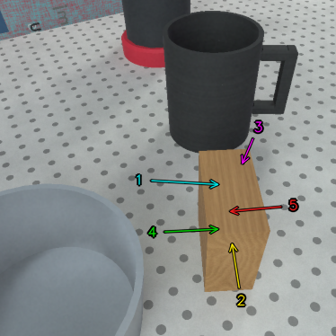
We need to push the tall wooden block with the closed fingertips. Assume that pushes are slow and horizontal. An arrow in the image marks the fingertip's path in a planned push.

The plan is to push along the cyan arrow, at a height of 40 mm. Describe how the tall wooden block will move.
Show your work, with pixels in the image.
The push goes from [151, 180] to [217, 184].
In the image, it goes mostly right.
The center of mass is at [226, 222]. Projected to the push's height, it's at [227, 214].
The push's line passes above the center of mass.
Pushing right, above the center of mass, turns it clockwise.
Answer: It slides, and turns clockwise by about 35° (seen from above).
